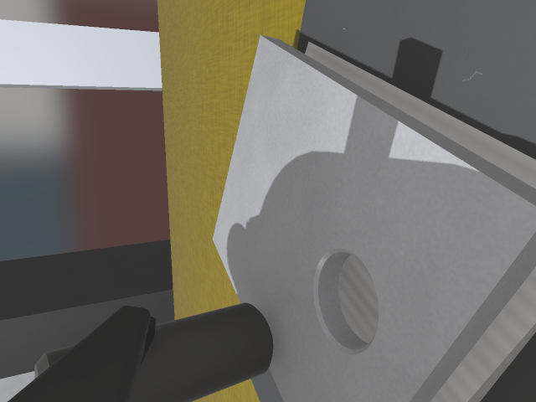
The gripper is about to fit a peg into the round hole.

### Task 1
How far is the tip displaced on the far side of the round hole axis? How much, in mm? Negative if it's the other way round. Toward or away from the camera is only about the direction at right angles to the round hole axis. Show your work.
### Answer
Tip at (256, 336), round hole at (342, 299)
Gap along the axis ≈ 3.9 mm
Pushed straight in, it lands at (268, 334)
Its miss has a component of 76.8 px away from the camera
Scale that way ≈ 1.91 px/mm
Offset = 76.8 / 1.91 = 40.2 mm
Answer: 40.2
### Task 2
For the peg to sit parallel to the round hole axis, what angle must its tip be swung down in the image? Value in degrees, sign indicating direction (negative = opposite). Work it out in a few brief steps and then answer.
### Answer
Tip at (256, 336)
30 mm back along its center line: (159, 366)
If it were straight, that would be at (154, 353)
The difference has a component of 13.3 px down in the image
At about 4.08 px/mm, that's 13.3 / 4.08 = 3.3 mm
Its rear end leans asin(3.3 / 30) = 6° that way, so its tip points up in the image
Answer: 6
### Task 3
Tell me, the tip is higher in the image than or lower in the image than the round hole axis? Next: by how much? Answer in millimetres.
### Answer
5.5 mm lower
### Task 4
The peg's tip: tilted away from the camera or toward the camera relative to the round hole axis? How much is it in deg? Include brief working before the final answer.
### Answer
Tip at (256, 336)
30 mm back along its center line: (159, 366)
If it were straight, that would be at (154, 353)
The difference has a component of 2.6 px toward the camera
At about 0.73 px/mm, that's 2.6 / 0.73 = 3.6 mm
Its rear end leans asin(3.6 / 30) = 7° that way, so its tip points away from the camera
Answer: 7 degrees away
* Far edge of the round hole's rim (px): (316, 305)
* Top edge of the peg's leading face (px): (250, 308)
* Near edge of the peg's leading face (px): (271, 334)
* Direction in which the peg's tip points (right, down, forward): [0.81, -0.06, 0.58]
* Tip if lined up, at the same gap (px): (327, 301)
